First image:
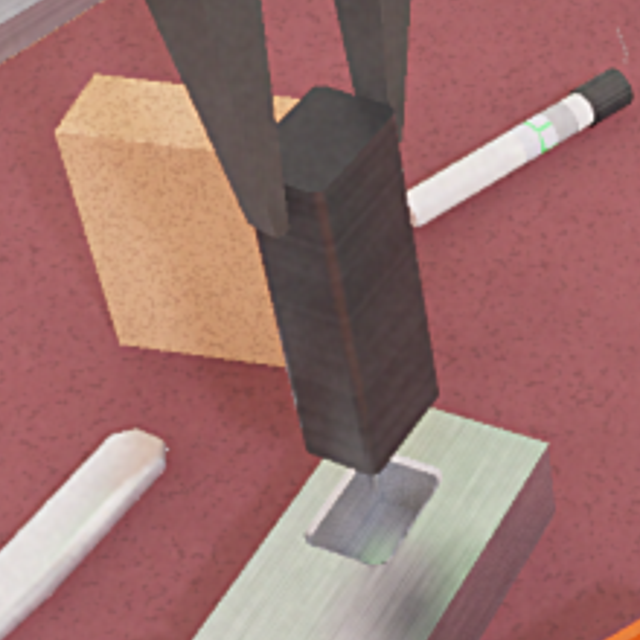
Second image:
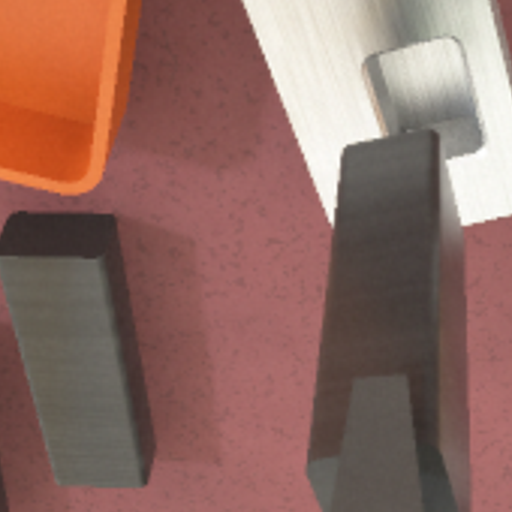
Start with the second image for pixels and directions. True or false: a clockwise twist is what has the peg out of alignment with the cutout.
True
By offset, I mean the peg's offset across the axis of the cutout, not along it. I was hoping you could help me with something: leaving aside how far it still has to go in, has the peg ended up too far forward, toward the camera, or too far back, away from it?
back
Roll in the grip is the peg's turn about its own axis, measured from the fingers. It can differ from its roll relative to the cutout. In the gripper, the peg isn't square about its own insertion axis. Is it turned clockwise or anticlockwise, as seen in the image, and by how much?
anticlockwise, 9°
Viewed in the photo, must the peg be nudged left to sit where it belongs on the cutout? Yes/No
No
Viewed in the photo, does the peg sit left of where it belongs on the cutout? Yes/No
Yes
